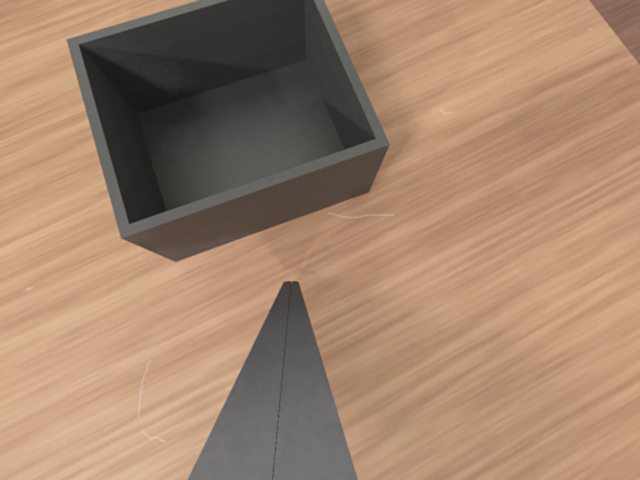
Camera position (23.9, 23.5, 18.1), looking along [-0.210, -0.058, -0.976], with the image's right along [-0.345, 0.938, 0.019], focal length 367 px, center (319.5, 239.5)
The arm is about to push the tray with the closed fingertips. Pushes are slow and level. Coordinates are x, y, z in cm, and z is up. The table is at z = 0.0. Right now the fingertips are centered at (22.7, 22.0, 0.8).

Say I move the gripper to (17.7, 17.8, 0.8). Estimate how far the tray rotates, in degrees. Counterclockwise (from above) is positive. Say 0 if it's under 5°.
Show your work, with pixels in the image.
The push goes from (291, 285) to (249, 163).
In the image, it goes mostly up.
The center of mass is at (239, 132). Projected to the push's height, it's at (244, 144).
The push's line passes through the center of mass.
Pushing up, through the center of mass, slides it with almost no turn.
Answer: 0

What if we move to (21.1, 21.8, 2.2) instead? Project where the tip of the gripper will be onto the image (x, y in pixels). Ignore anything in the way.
(299, 248)
